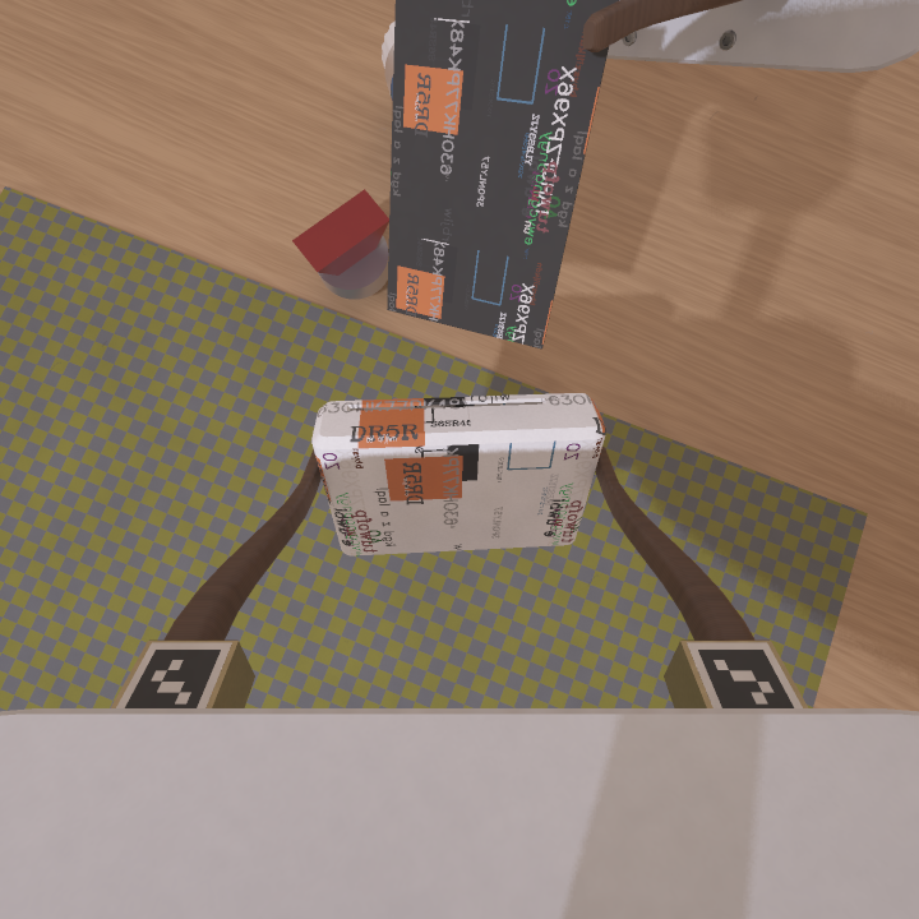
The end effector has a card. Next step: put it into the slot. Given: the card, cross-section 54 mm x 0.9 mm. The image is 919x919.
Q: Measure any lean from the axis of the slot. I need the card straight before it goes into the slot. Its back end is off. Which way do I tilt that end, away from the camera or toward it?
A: Toward the camera.
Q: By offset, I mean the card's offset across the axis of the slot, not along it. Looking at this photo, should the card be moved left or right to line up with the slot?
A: It should be moved left.
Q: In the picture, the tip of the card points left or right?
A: left
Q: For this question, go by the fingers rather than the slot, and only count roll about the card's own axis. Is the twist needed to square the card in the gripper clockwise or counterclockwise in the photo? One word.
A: clockwise
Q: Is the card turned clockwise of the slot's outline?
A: Yes.
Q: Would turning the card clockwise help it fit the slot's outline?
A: No.
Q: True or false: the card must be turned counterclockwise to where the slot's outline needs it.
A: True
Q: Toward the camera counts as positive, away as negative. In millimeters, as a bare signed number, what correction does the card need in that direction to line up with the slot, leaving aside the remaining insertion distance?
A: 33
